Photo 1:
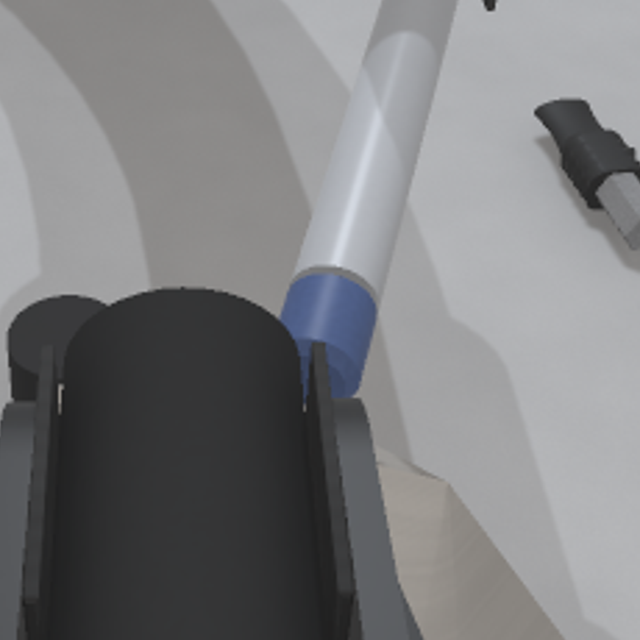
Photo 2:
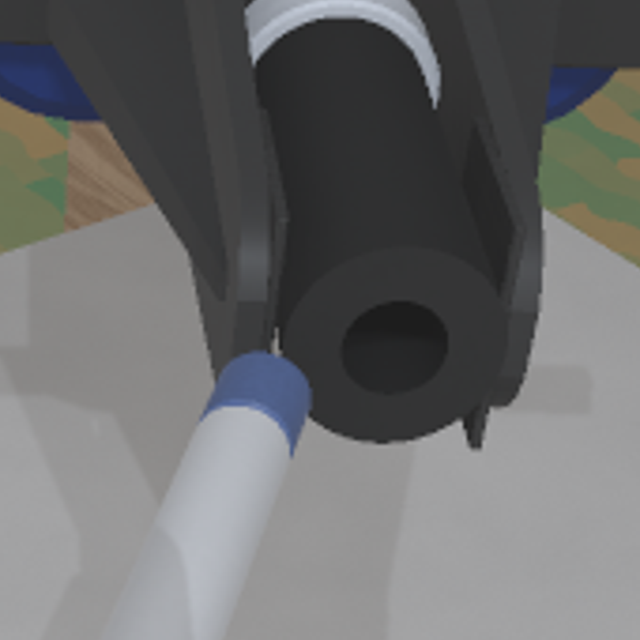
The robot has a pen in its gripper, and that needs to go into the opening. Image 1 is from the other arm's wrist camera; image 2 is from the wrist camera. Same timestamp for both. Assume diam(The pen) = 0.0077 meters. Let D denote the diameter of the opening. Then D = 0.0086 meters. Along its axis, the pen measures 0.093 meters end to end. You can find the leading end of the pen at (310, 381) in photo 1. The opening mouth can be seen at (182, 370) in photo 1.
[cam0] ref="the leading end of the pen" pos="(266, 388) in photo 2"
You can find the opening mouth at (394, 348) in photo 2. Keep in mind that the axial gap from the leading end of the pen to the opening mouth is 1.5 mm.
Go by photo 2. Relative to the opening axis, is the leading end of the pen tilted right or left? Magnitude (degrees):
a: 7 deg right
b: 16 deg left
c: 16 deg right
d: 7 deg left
c

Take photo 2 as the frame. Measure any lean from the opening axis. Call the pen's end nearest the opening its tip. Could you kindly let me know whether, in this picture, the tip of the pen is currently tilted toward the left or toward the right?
The tip is tilted toward the right.

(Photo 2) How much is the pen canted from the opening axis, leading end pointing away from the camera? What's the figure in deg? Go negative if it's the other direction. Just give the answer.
5

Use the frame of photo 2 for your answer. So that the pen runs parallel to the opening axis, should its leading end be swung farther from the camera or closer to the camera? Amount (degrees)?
5 deg closer
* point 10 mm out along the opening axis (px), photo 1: (180, 277)
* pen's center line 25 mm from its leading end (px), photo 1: (368, 179)
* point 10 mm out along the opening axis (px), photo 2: (412, 416)
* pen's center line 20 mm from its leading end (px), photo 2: (209, 526)
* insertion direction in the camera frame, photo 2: [-0.01, -0.64, 0.77]
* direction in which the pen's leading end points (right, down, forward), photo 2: [0.28, -0.61, 0.75]
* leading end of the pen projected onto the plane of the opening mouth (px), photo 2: (264, 378)
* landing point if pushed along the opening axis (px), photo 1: (311, 396)
